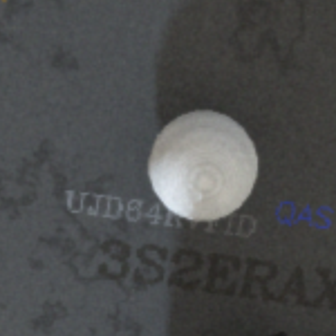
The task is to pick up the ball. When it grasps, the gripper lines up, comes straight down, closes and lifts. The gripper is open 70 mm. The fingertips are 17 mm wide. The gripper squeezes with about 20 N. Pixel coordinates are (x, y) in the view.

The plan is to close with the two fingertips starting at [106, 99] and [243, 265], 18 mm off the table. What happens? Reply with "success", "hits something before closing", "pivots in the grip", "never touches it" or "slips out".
success
